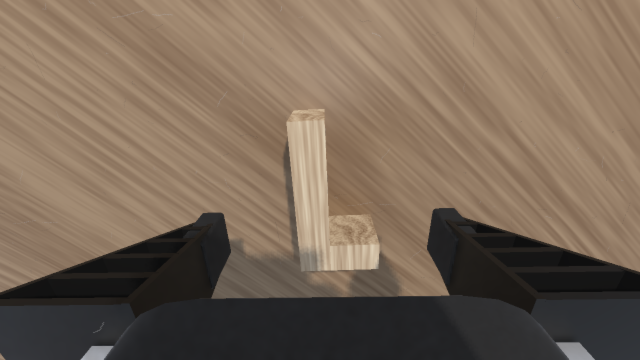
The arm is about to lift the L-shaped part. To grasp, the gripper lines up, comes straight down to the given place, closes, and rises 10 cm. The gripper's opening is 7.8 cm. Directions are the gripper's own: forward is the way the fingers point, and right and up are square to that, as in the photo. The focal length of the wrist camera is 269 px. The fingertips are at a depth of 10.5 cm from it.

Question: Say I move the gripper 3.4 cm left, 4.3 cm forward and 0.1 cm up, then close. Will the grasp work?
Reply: Yes.

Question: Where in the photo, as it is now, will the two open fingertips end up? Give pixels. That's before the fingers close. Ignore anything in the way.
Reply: [191, 186] and [336, 183]
